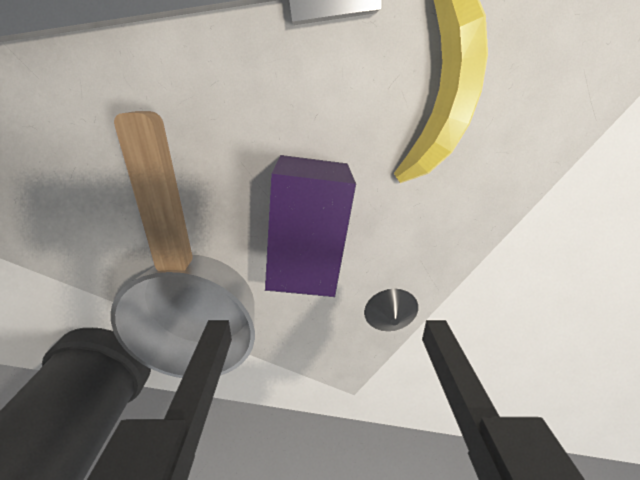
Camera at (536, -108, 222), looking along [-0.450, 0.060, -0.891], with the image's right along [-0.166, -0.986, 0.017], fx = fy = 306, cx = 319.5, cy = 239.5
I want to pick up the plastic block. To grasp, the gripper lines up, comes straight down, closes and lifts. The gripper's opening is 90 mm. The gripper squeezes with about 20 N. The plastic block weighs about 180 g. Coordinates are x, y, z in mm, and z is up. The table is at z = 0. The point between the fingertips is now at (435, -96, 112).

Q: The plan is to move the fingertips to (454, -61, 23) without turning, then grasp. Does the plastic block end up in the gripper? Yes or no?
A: No

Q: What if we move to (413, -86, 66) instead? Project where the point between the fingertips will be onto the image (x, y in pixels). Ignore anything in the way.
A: (313, 304)

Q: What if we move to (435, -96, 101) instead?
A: (326, 312)
